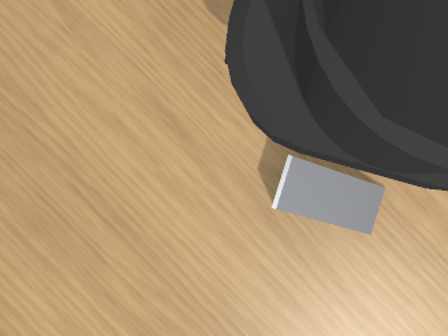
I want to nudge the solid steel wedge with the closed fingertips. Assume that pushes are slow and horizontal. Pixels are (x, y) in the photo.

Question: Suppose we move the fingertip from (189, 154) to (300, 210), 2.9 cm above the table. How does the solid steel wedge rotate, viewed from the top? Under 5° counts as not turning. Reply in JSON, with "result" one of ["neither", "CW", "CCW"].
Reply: {"result": "CCW"}
